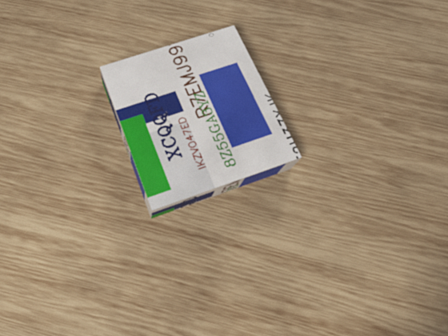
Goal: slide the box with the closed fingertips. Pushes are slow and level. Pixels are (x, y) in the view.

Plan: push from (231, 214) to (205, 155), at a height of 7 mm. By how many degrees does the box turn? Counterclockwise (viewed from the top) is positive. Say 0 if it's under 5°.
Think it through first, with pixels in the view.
In the view, it goes mostly up.
The center of mass is at (194, 117). Projected to the push's height, it's at (193, 121).
The push's line passes through the center of mass.
Pushing up, through the center of mass, slides it with almost no turn.
Answer: 0
